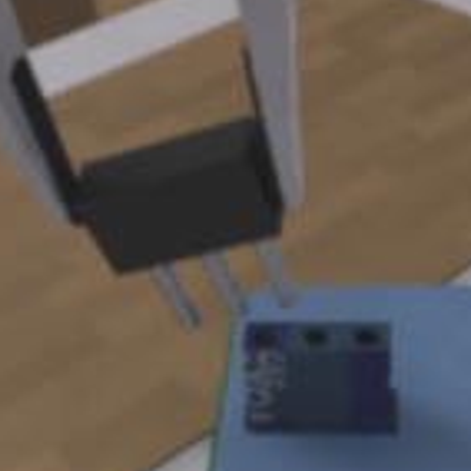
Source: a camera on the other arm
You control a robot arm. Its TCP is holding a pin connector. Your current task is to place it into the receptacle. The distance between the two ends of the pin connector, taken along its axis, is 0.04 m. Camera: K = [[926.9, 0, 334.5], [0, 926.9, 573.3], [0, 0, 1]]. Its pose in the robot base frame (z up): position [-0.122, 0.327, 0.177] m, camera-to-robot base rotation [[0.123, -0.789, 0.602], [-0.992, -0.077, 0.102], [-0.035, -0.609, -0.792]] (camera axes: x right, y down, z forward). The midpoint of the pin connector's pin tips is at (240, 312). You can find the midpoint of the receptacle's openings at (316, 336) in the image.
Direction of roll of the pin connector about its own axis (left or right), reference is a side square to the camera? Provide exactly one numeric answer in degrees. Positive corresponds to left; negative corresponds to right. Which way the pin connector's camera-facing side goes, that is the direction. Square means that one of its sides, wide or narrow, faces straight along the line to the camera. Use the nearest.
23
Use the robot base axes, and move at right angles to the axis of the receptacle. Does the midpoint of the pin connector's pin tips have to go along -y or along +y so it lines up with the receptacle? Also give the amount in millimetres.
17 mm -y
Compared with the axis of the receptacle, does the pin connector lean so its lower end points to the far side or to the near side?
far side
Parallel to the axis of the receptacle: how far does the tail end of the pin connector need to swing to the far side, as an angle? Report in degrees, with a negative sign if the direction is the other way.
4
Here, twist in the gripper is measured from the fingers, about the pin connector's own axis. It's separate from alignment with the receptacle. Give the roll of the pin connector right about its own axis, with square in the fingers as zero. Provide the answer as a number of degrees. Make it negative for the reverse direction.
0
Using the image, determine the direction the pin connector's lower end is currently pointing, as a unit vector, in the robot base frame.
[0.13, -0.25, -0.96]
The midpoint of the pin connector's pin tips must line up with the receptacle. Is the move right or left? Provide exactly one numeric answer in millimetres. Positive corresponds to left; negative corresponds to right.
-17
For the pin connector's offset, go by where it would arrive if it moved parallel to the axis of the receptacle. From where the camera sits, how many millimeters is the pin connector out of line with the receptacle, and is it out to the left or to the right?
17 mm, to the left
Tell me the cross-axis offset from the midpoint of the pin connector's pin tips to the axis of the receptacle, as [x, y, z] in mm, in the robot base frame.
[3.9, -16.8, 0.0]
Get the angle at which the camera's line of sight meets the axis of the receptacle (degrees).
52
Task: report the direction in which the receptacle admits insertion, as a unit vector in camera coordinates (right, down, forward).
[0.03, 0.61, 0.79]
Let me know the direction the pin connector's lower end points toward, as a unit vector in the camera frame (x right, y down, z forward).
[0.30, 0.50, 0.81]
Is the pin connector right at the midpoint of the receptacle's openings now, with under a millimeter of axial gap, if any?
no
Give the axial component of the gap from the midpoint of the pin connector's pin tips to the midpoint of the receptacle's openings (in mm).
9
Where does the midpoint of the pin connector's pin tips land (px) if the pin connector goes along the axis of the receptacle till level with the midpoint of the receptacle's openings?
(244, 342)
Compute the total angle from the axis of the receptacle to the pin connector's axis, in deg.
16
